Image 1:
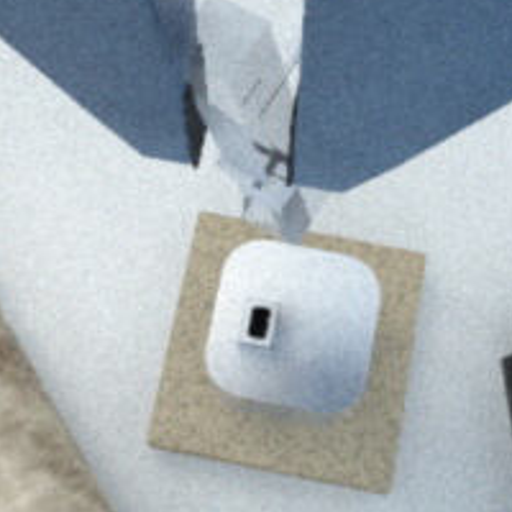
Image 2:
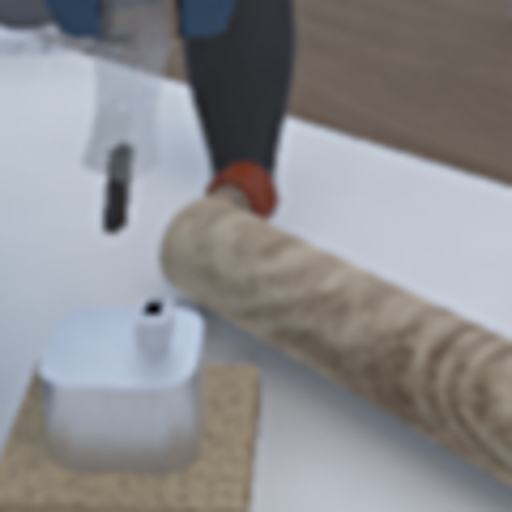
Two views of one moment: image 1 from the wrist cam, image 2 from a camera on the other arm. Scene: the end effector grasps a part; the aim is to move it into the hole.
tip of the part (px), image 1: [297, 230]
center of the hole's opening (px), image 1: [259, 322]
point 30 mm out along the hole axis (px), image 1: [259, 279]
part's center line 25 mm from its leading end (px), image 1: [274, 173]
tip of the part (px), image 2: [114, 228]
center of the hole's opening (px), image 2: [153, 308]
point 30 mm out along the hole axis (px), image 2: [142, 161]
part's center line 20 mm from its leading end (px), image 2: [124, 122]
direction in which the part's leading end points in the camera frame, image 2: [-0.09, 0.91, 0.41]
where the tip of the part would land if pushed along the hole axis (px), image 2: [123, 338]
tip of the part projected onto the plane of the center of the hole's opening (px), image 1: [293, 266]
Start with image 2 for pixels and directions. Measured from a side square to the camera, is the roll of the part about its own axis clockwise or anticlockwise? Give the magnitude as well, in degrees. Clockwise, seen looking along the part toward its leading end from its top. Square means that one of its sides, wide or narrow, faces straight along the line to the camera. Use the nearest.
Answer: Unclear from this view: probably between 53 degrees clockwise and 16 degrees anticlockwise. A closer look or another angle would help.
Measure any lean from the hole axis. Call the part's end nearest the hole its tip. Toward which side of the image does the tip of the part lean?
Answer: Left
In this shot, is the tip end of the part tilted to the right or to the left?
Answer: It's tilted to the left.
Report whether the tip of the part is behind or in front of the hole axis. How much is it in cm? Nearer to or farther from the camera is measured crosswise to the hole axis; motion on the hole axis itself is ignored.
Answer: 1.0 cm in front
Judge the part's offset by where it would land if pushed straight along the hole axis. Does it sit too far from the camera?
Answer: No.
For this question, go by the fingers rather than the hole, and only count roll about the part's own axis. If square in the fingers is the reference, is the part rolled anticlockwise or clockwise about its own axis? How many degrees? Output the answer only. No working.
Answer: 22 degrees clockwise
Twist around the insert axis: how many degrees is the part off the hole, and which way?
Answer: 22°, clockwise
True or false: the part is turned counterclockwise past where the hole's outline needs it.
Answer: False
